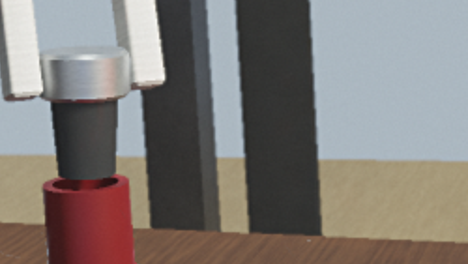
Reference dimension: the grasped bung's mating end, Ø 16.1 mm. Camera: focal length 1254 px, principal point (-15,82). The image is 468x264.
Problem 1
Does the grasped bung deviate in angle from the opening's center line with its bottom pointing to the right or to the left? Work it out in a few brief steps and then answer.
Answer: Bottom at (86,173)
30 mm back along its center line: (82,51)
If it were straight, that would be at (77,51)
The difference has a component of 4.9 px to the right
At about 4.17 px/mm, that's 4.9 / 4.17 = 1.2 mm
Its top leans asin(1.2 / 30) = 2° that way, so its bottom points to the left
Final answer: left

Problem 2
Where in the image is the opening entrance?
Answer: (85,182)

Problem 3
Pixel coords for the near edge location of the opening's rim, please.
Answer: (85,190)

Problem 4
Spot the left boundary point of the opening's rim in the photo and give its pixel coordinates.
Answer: (52,185)

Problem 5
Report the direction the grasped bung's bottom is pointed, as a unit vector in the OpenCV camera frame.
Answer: [0.05, 0.99, 0.13]

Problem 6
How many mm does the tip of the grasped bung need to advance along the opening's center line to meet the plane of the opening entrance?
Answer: 2.6 mm

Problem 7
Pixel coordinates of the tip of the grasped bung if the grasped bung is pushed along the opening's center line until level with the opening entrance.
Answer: (87,184)

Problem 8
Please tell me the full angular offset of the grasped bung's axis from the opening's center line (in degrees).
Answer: 2°
